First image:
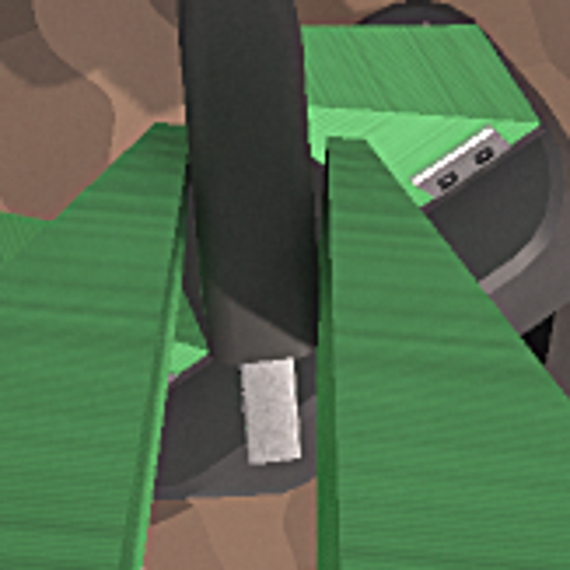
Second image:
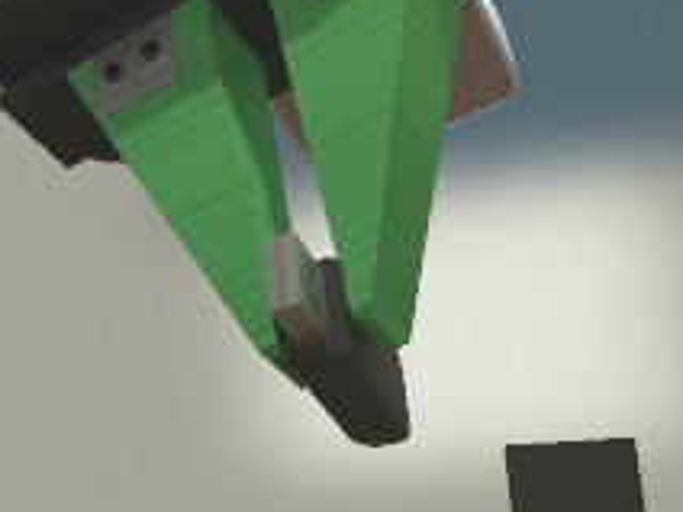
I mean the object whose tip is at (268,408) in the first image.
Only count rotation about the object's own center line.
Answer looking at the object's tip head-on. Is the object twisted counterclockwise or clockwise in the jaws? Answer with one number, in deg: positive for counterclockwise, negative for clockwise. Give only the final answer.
-7
